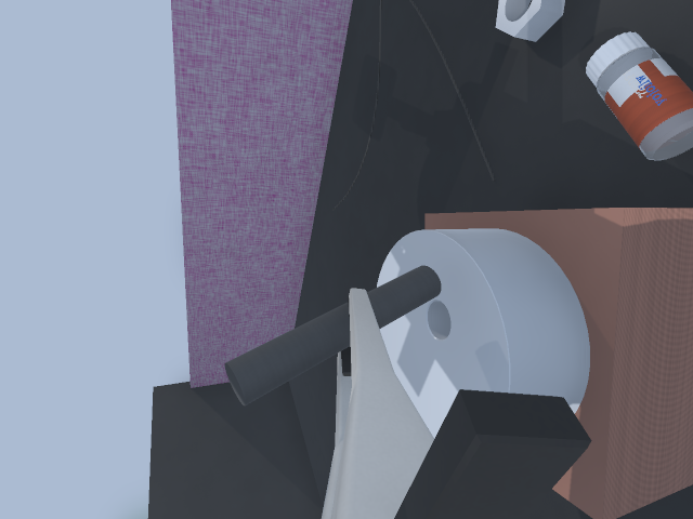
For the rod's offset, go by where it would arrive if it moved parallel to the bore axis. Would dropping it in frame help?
Yes
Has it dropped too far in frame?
No
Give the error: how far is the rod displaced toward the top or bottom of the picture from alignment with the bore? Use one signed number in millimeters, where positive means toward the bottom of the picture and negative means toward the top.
-17 mm
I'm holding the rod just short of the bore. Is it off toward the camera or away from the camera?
It's off toward the camera.
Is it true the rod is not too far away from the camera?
Yes
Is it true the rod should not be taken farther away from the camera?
No
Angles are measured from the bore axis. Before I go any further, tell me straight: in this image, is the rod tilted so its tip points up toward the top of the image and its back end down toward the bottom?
Yes
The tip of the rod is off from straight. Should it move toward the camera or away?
toward
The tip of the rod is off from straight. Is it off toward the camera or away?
away
